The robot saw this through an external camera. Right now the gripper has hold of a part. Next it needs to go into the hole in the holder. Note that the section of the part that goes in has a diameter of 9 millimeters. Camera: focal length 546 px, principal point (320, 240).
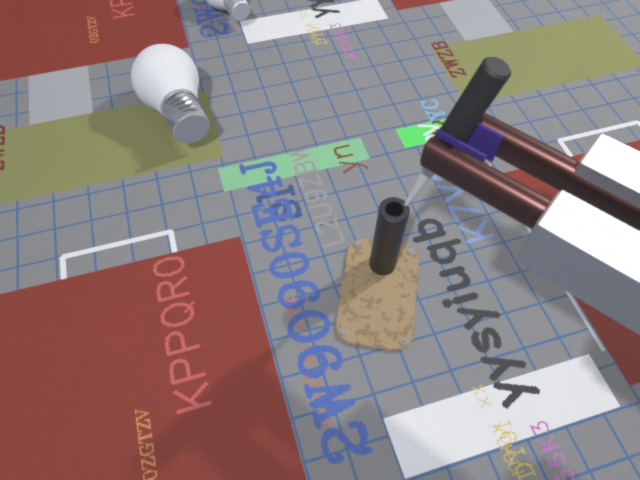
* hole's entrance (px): (394, 209)
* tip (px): (406, 204)
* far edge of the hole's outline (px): (396, 201)
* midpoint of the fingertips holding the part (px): (441, 133)
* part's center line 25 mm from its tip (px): (426, 173)
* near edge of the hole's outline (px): (392, 216)
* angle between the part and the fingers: 79°
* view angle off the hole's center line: 37°
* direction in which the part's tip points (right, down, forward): [-0.25, 0.51, 0.82]
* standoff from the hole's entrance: 9.0 mm
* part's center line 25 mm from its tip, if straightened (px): (414, 171)
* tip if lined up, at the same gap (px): (396, 198)
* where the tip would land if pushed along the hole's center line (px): (403, 214)

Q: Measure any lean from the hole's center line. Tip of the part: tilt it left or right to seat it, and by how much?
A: Right by 13°

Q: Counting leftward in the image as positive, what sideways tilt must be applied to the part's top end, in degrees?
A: 13°
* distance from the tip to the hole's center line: 5.7 mm
